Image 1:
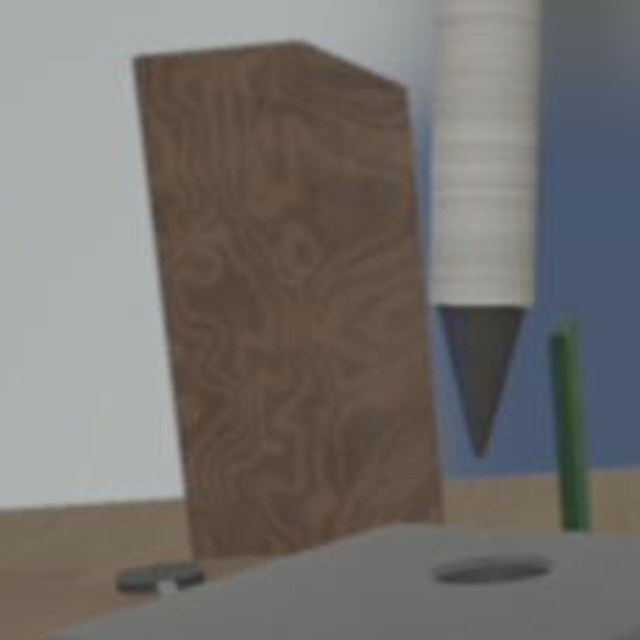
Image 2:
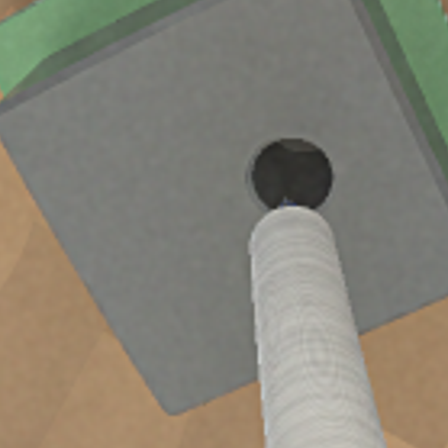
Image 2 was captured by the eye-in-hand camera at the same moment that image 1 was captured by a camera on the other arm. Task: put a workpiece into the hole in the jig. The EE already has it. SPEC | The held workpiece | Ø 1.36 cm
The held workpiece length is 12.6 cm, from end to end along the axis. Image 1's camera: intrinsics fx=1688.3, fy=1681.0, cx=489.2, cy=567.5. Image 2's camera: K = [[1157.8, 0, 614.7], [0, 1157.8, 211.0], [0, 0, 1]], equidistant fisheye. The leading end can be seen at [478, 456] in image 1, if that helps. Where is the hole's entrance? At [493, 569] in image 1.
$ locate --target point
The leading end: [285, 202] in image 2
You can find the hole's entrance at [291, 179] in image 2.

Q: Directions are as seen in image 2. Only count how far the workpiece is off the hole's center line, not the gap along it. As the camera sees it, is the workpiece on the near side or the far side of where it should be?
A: the near side
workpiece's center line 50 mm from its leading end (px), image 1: [486, 66]
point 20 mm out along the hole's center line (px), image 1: [480, 420]
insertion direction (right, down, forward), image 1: [0.08, 0.97, 0.21]
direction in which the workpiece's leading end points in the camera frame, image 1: [-0.02, 0.99, 0.15]
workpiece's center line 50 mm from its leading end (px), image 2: [305, 332]
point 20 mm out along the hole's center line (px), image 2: [284, 218]
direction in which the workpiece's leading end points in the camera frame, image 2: [-0.31, -0.36, 0.88]
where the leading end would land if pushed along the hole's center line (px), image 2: [291, 173]
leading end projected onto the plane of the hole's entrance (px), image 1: [488, 568]
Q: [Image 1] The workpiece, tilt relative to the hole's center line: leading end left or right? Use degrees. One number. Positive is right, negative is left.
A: -6
